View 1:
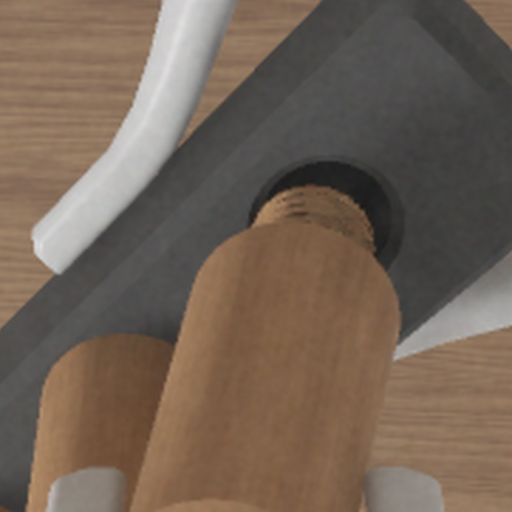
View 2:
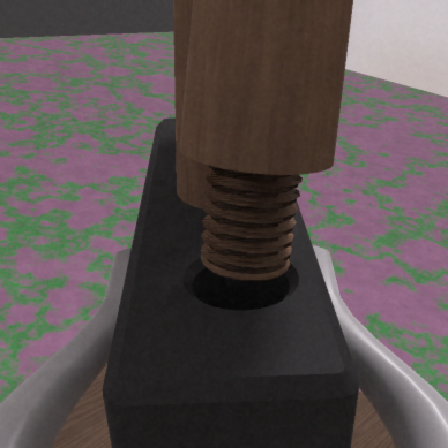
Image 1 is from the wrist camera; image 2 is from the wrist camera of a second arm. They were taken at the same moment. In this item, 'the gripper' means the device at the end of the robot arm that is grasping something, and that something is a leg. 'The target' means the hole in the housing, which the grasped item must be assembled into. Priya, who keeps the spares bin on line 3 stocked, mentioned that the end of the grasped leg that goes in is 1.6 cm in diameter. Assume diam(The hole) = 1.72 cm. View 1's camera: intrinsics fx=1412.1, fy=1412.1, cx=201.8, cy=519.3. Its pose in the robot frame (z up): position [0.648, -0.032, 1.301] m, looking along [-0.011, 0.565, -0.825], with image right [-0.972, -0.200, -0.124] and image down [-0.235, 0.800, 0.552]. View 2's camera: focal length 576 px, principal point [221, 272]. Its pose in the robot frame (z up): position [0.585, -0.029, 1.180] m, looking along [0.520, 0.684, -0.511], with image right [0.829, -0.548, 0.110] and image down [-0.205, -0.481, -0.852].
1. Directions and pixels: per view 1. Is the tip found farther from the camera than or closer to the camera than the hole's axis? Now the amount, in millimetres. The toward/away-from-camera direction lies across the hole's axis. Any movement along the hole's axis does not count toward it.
0.4 mm farther
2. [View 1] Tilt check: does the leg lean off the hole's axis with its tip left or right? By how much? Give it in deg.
8.9 deg right
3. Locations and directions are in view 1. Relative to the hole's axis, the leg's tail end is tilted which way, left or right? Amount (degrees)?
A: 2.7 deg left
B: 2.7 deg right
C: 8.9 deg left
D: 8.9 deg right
C
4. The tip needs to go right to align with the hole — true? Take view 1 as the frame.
Yes
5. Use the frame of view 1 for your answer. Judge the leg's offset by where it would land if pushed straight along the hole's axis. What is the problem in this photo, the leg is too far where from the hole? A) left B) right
A
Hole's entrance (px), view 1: [326, 228]
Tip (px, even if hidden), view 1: [313, 239]
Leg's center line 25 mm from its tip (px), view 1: [287, 343]
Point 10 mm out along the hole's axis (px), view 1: [329, 266]
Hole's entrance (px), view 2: [240, 276]
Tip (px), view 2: [244, 263]
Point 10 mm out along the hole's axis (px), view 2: [240, 225]
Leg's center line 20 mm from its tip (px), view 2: [256, 149]
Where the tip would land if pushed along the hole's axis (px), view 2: [244, 272]
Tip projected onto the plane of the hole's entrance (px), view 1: [313, 232]
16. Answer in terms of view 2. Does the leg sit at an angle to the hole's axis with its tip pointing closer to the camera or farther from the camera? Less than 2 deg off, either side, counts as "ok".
Closer
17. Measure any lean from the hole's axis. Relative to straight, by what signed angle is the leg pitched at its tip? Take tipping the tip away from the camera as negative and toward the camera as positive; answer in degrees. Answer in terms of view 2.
+7.0°
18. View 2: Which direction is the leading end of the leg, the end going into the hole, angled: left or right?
left
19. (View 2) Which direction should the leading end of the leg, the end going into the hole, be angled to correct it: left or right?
right
